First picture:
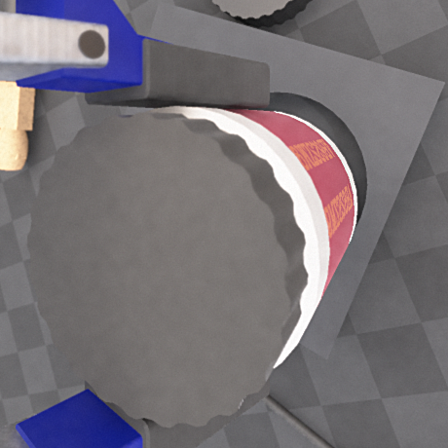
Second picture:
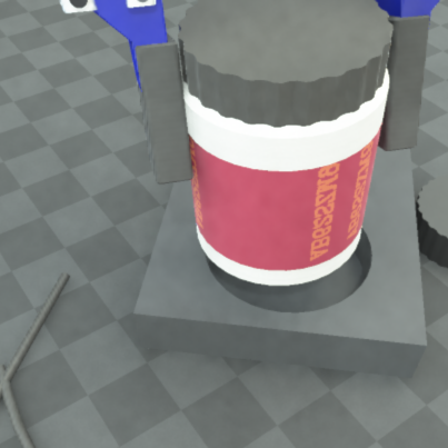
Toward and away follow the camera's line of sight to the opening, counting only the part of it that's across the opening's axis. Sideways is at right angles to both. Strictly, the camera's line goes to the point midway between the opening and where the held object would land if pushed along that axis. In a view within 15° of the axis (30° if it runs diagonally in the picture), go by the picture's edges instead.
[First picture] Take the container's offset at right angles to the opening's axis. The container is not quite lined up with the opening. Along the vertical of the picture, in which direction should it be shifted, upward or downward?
Upward
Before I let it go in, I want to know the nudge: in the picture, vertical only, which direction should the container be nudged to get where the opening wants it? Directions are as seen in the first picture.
Up
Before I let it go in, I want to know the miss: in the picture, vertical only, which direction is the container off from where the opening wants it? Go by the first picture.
Down
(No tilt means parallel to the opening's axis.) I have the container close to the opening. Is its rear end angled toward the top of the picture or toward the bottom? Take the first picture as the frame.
Bottom
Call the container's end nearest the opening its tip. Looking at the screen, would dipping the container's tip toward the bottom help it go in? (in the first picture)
Yes
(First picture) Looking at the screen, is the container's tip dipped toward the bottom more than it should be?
No
